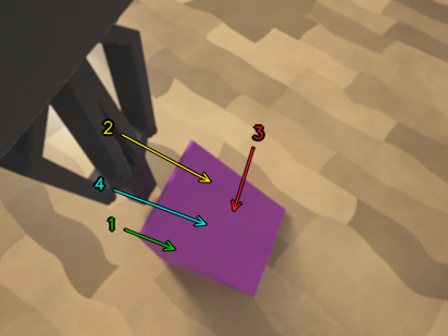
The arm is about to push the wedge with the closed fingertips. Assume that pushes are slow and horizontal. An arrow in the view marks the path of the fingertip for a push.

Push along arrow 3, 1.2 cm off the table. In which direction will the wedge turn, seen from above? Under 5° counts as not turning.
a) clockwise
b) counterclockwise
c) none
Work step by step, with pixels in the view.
The push goes from (253, 147) to (233, 210).
In the view, it goes mostly down.
The center of mass is at (210, 221).
The push's line passes right of the center of mass.
Pushing down, right of the center of mass, turns it clockwise.
Answer: a
